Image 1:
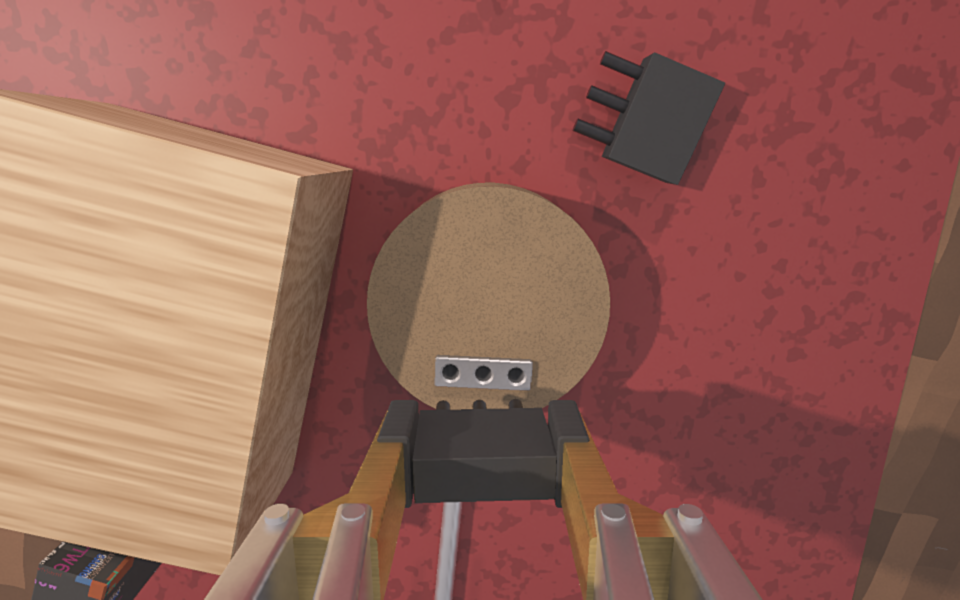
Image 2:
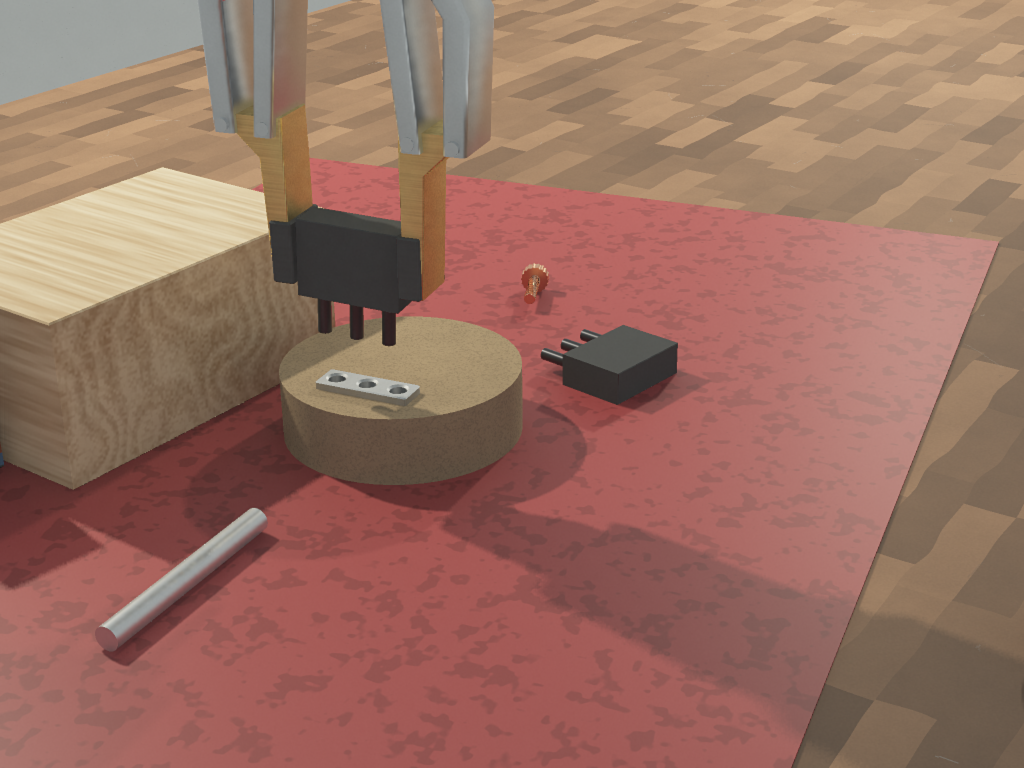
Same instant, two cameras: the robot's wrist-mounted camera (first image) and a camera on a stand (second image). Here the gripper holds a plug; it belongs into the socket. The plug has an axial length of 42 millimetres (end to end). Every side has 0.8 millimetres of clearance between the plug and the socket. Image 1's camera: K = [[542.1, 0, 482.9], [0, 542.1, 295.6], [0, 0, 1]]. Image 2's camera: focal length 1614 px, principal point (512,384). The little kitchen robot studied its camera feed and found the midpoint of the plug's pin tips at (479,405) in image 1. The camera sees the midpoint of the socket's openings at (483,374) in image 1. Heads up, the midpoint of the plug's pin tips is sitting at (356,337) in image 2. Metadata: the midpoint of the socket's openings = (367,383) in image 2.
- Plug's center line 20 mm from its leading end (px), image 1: (481,436)
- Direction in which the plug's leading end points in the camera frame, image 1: [-0.04, -0.26, 0.96]
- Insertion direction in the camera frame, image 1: [0.00, -0.26, 0.97]
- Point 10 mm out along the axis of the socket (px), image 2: (365,357)
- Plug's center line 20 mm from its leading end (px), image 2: (356,282)
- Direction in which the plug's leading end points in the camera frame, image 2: [-0.03, 0.89, 0.45]
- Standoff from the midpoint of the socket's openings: 19 mm
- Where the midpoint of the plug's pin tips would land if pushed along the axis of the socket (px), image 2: (359,386)
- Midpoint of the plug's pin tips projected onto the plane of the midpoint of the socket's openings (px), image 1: (479,382)
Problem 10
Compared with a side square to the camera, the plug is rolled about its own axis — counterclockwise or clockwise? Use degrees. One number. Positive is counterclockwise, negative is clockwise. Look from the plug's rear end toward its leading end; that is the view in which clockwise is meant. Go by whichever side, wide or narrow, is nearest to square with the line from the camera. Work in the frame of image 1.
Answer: -4
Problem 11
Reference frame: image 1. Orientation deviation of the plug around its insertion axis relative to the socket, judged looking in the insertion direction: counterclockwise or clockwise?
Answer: counterclockwise
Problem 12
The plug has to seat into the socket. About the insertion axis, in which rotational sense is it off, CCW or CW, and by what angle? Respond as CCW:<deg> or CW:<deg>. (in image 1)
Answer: CCW:3
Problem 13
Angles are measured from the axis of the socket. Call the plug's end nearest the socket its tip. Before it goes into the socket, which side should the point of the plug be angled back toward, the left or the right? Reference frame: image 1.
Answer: It should be angled back toward the right.
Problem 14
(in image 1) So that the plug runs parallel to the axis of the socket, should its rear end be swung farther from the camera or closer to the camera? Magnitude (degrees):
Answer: 0°
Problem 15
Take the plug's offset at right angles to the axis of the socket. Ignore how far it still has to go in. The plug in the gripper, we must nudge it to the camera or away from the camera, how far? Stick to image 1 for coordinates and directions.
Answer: To the camera, 3 mm.
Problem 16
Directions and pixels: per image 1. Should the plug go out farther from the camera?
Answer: No
